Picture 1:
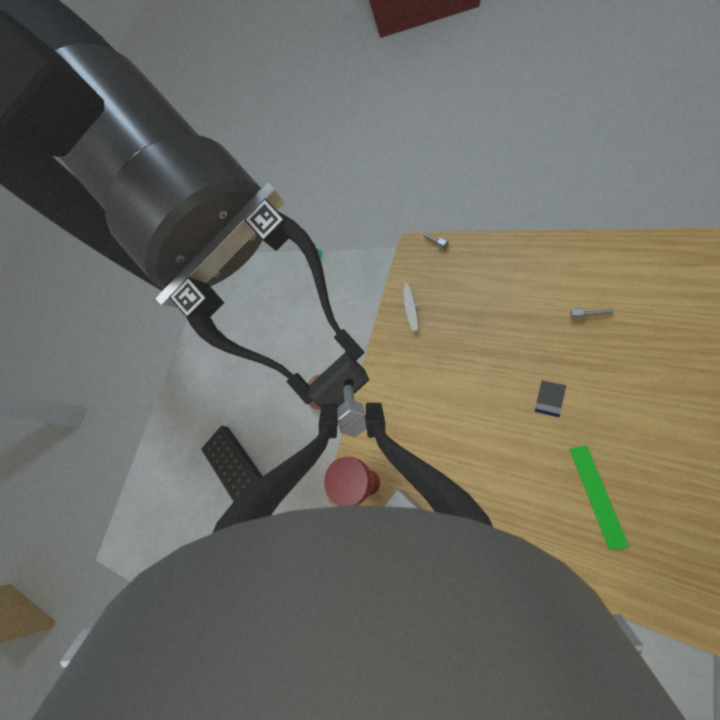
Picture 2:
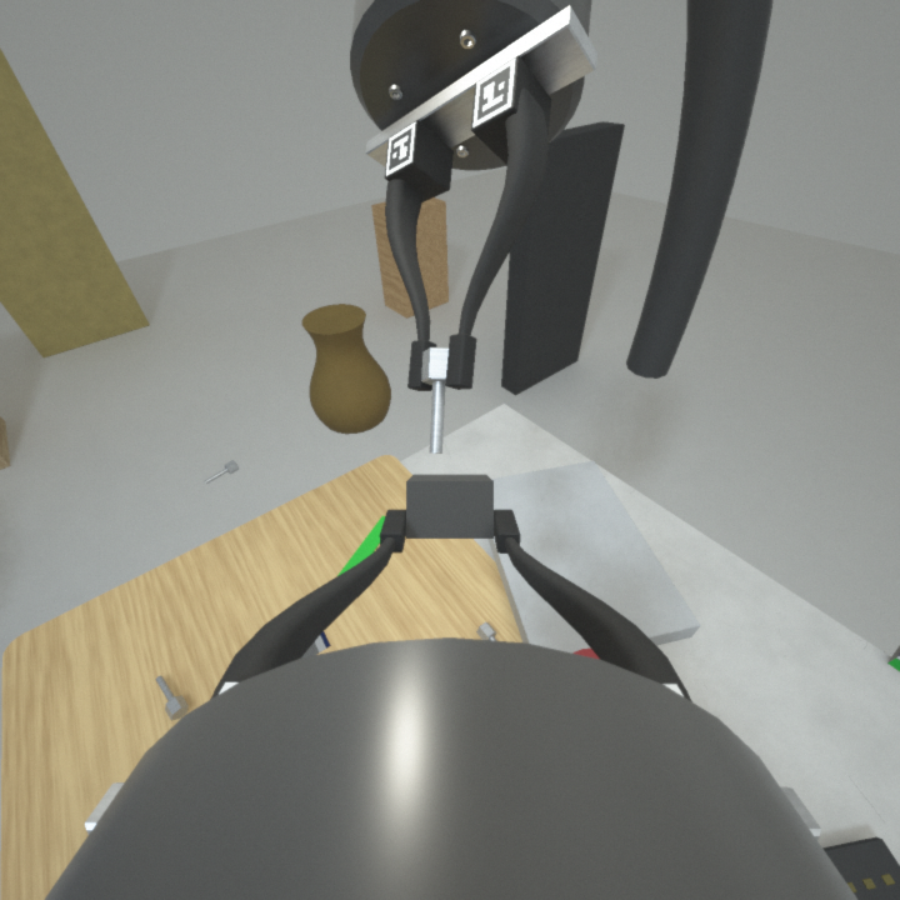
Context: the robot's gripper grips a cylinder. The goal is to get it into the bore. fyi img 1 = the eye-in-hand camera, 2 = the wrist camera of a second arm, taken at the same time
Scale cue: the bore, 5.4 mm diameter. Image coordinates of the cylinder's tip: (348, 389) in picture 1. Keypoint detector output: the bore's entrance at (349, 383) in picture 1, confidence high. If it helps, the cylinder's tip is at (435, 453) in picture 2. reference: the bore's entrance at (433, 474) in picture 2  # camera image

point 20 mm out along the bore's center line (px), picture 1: (353, 398)
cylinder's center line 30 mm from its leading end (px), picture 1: (351, 415)
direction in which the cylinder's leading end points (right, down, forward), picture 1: [-0.07, -0.32, 0.94]
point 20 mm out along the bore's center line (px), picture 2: (433, 420)
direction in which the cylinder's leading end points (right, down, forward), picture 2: [-0.05, 1.00, -0.04]
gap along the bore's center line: 7.7 mm
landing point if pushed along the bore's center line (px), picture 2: (435, 474)
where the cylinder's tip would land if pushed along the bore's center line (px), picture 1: (346, 384)
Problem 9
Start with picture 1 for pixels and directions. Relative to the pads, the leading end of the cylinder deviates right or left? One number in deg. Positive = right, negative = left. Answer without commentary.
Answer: -3
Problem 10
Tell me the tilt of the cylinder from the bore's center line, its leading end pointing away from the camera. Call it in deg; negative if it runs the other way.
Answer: -1
